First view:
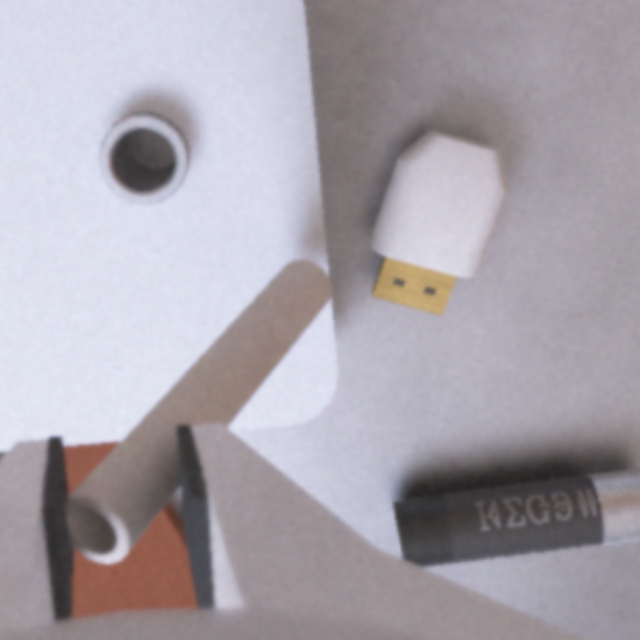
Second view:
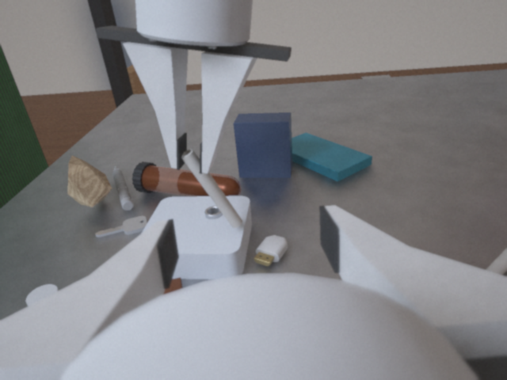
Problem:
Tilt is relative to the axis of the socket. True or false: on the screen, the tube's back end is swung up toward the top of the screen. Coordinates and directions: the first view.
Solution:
False

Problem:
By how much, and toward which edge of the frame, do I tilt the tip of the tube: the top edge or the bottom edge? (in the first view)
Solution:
9° toward the bottom edge

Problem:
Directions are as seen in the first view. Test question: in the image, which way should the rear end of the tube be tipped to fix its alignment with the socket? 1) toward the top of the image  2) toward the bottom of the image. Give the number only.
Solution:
1

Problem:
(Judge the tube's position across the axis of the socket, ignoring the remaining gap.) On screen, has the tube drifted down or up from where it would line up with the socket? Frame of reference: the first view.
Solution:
Down

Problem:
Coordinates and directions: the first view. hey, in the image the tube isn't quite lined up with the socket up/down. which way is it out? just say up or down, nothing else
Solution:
down

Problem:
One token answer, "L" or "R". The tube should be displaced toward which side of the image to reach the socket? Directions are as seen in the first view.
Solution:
L

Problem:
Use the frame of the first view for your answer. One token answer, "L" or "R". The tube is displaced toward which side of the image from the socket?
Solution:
R

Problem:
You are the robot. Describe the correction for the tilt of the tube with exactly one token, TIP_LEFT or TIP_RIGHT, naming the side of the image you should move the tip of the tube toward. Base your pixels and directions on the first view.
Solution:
TIP_LEFT

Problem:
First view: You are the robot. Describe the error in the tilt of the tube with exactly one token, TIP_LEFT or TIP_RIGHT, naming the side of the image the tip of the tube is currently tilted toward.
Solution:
TIP_RIGHT
